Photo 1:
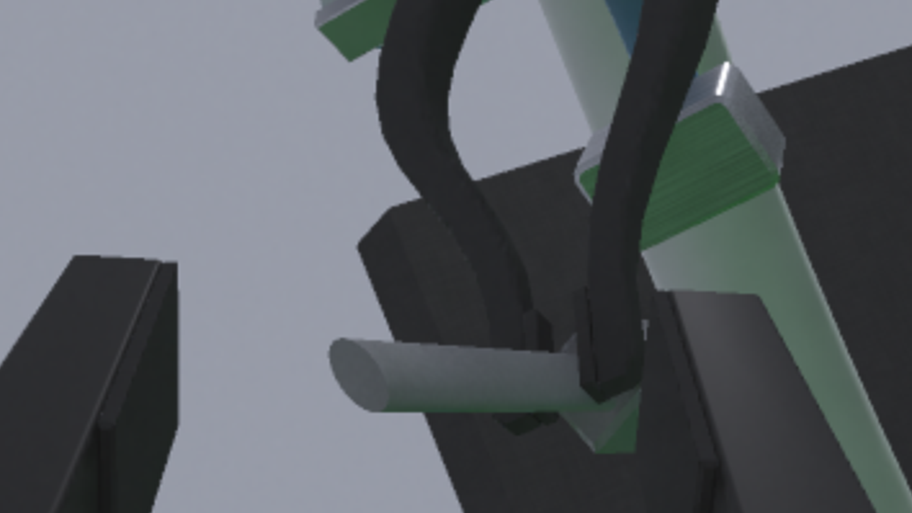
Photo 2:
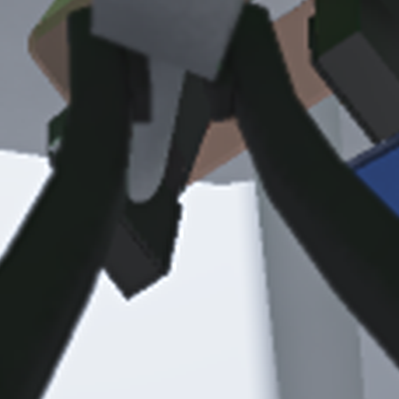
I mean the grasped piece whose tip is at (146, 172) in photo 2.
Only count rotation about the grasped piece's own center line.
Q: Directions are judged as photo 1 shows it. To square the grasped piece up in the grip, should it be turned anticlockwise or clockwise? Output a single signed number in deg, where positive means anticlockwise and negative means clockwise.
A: -25
